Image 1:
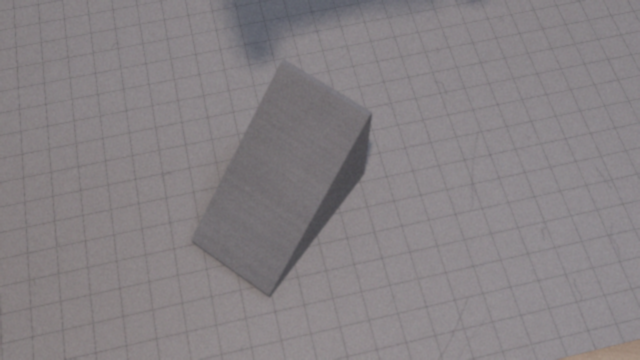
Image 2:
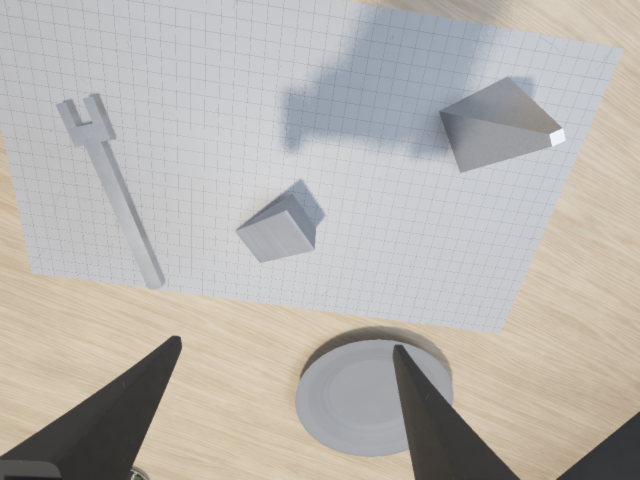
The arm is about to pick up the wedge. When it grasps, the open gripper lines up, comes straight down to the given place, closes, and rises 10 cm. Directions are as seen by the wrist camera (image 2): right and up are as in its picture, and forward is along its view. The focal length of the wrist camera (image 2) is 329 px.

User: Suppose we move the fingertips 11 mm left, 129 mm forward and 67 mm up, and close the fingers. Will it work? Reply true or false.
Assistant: false
